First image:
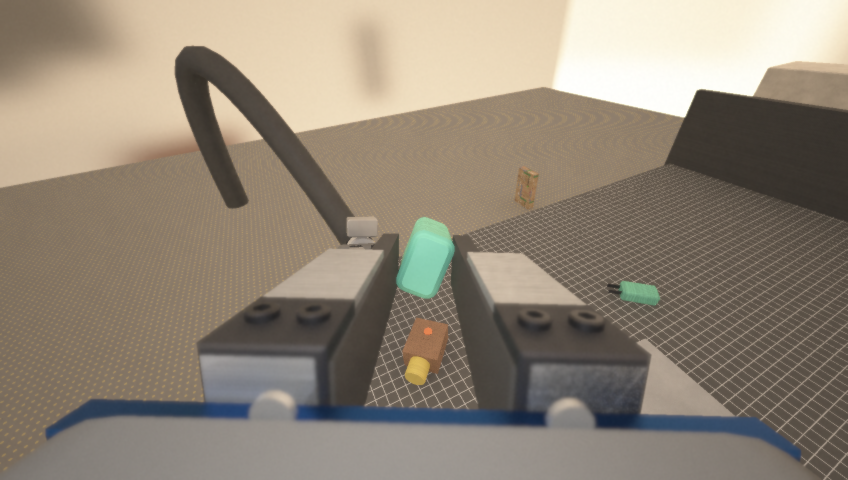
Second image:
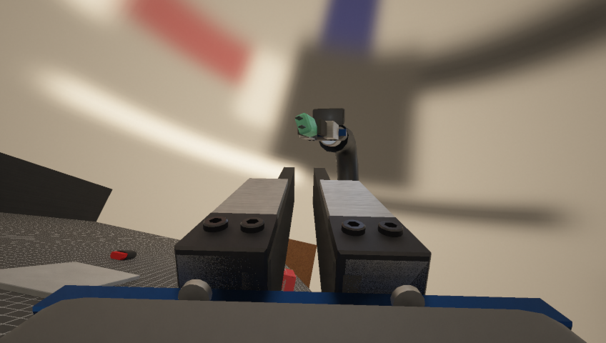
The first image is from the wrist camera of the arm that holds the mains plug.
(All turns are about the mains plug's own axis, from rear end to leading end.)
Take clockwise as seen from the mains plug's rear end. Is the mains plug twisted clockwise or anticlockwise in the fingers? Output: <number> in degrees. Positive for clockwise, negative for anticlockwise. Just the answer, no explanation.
20
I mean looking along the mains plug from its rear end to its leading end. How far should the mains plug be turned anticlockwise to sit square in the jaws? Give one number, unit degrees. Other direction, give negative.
20
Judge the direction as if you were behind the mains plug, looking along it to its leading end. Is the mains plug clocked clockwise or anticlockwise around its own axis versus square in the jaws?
Clockwise
